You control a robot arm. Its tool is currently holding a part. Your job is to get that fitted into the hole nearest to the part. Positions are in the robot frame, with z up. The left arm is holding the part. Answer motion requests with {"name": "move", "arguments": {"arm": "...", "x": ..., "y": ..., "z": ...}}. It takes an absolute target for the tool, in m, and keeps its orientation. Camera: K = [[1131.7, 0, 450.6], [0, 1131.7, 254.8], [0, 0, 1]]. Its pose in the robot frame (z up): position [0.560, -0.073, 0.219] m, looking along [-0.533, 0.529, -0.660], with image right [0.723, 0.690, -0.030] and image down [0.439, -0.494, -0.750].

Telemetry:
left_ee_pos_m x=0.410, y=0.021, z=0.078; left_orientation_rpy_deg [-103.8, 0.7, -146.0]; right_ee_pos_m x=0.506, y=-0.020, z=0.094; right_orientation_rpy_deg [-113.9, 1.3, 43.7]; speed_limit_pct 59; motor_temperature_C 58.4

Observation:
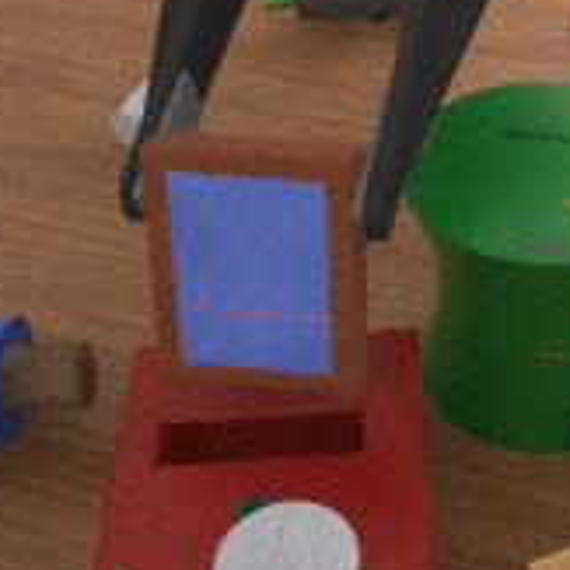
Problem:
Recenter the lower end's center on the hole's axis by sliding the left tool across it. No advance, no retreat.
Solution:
{"name": "move", "arguments": {"arm": "left", "x": 0.412, "y": 0.016, "z": 0.078}}
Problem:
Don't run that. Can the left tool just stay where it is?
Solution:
{"name": "move", "arguments": {"arm": "left", "x": 0.410, "y": 0.021, "z": 0.078}}
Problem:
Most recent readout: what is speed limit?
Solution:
59%
